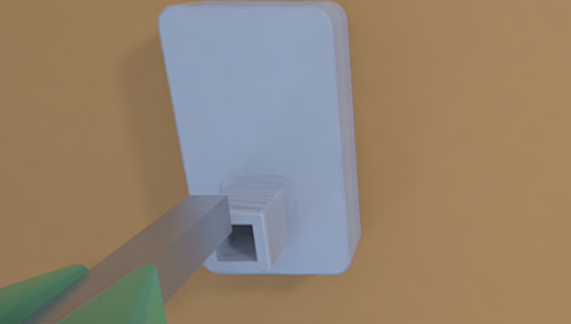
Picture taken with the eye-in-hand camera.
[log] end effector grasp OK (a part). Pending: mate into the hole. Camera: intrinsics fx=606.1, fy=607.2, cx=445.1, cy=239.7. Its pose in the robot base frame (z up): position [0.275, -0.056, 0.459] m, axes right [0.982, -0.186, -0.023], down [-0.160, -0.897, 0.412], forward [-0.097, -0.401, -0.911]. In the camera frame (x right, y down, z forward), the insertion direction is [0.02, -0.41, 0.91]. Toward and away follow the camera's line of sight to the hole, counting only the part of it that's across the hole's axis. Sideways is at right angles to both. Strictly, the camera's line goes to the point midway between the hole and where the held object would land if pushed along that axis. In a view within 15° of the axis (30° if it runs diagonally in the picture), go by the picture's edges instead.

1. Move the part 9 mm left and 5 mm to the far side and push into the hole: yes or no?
No. That move goes the wrong way. Tilt the part's tail end 3 degrees to the far side, pivoting on its leading end. Shift the part 9 mm right and 5 mm to the far side. Then push it straight in.
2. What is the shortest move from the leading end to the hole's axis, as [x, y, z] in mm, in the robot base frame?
[0.6, -10.1, 0.0]
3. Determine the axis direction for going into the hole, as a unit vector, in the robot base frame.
[0.00, 0.00, -1.00]
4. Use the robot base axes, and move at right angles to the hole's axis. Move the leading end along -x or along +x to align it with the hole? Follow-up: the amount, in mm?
+x, 1 mm
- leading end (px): (210, 213)
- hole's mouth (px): (234, 243)
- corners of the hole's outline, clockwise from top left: (211, 223), (252, 224), (257, 261), (217, 261)
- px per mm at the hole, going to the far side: 3.6
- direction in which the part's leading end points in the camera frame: [0.00, -0.37, 0.93]
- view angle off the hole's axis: 32 degrees
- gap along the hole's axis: 5 mm
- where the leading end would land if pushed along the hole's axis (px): (218, 205)
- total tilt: 3 degrees
